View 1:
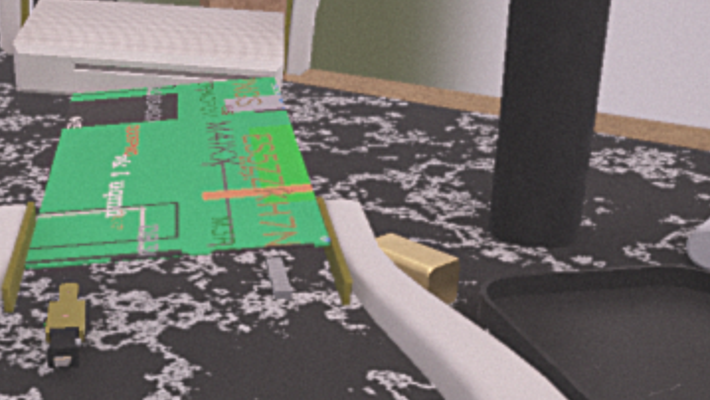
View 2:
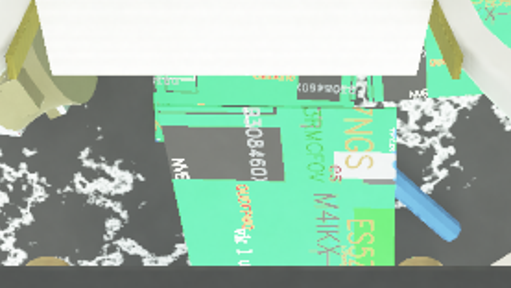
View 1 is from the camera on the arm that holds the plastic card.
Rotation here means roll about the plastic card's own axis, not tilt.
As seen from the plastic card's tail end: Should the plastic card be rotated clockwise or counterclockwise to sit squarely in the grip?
Clockwise

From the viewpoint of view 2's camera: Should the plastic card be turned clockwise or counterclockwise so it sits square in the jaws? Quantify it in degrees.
4 deg counterclockwise

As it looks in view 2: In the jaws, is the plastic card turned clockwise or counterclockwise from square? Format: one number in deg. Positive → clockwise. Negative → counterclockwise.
4
